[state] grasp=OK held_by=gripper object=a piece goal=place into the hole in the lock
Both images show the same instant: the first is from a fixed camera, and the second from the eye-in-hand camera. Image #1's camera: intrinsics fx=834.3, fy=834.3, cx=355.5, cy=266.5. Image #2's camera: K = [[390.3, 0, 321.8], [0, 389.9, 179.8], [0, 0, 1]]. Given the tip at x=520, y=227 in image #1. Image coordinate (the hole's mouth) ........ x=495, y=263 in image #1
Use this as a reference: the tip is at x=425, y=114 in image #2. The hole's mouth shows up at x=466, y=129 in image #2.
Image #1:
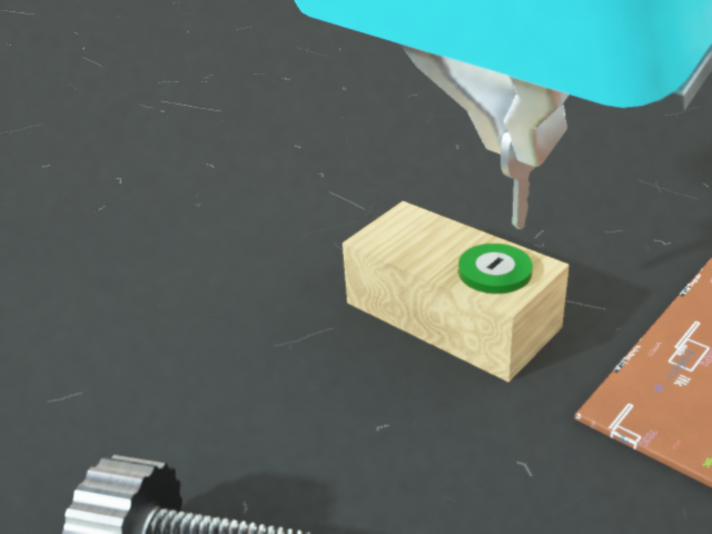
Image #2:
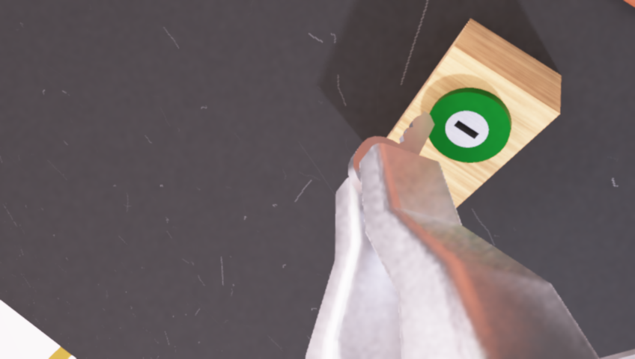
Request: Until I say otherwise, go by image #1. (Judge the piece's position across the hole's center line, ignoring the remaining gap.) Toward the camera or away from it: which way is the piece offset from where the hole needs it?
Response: Away

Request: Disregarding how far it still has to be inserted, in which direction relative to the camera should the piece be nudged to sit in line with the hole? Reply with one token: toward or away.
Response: toward

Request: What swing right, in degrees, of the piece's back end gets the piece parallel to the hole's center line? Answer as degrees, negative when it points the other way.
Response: 1.1

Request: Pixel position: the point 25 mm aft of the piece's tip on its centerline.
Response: x=523, y=165

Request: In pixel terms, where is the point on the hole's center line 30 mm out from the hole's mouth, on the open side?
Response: x=498, y=190

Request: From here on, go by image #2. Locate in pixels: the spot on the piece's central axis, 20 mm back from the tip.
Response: x=406, y=149

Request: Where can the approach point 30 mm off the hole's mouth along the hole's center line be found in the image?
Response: x=446, y=182

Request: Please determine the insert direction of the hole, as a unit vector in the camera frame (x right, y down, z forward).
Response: [0.44, -0.58, 0.69]

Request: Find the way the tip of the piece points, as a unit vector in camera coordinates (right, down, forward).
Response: [0.44, -0.59, 0.68]

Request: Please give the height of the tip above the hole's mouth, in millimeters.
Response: 8 mm

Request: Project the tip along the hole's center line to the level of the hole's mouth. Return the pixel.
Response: x=431, y=103

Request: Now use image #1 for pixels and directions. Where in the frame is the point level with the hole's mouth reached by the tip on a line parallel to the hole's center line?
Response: x=519, y=246
